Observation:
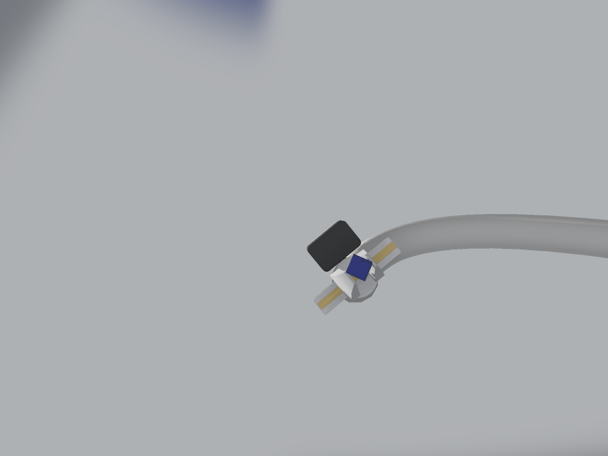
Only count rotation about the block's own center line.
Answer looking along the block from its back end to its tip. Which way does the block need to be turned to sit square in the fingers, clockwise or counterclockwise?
Counterclockwise

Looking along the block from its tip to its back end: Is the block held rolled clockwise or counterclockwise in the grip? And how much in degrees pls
Counterclockwise, 27 degrees
